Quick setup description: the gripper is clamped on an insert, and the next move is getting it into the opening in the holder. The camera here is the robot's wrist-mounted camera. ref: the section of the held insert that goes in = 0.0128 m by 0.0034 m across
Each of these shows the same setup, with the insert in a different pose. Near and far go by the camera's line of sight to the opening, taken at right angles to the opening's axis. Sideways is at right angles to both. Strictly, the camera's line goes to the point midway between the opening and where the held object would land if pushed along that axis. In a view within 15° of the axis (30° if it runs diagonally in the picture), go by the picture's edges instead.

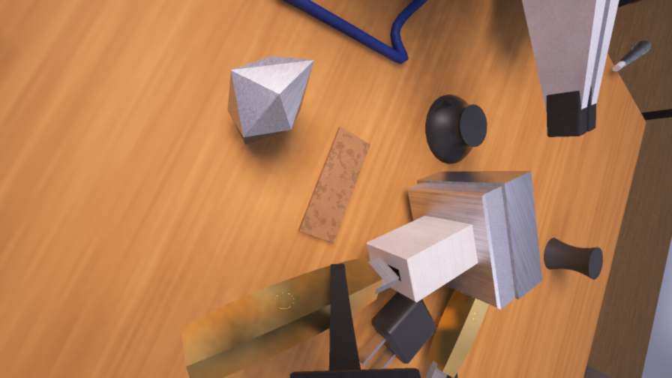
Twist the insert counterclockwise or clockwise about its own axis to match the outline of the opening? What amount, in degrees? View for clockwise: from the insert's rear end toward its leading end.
counterclockwise, 28°
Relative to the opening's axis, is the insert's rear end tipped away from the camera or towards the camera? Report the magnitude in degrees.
towards, 5°
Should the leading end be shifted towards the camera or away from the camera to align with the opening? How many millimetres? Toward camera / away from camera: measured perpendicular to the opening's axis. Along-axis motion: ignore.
away, 5 mm

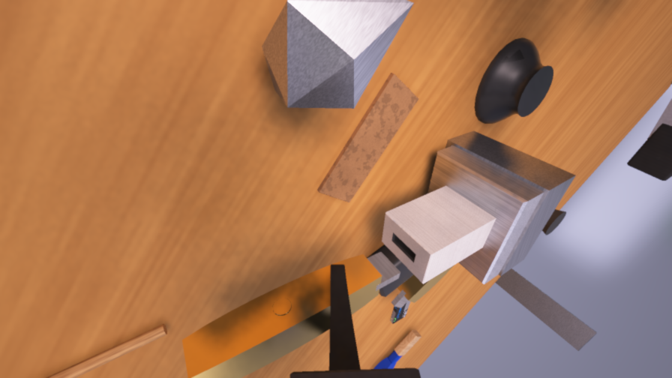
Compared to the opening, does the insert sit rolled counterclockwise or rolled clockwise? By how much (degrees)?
0°
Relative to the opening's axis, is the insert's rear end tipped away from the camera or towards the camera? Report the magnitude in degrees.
towards, 2°
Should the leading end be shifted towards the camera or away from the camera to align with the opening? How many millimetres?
away, 2 mm

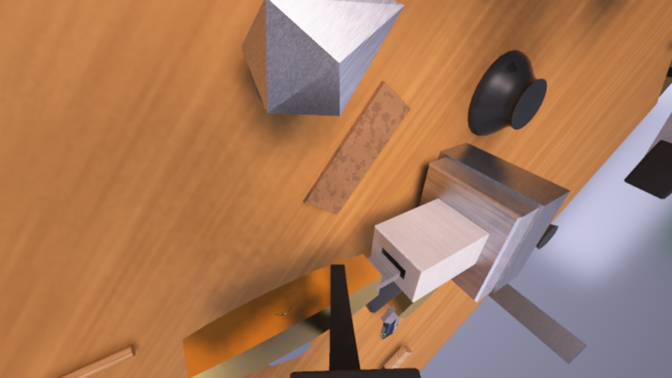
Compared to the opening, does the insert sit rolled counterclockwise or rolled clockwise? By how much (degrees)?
0°
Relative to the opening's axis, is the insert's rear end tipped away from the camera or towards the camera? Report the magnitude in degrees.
0°
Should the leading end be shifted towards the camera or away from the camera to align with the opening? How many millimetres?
0 mm

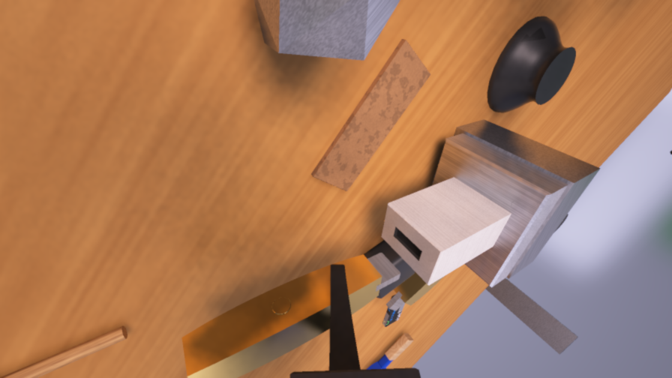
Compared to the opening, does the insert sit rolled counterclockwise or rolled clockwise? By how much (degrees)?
counterclockwise, 2°
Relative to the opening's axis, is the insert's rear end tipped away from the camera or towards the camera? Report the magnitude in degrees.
0°
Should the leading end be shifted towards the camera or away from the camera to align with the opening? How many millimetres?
towards, 13 mm

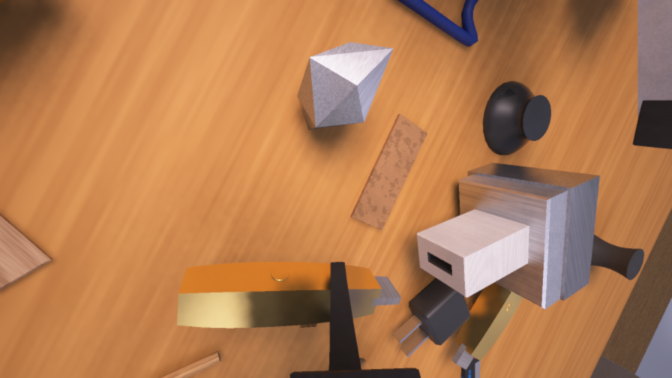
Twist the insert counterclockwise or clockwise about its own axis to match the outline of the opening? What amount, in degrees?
counterclockwise, 10°
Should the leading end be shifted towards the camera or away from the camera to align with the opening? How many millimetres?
away, 2 mm
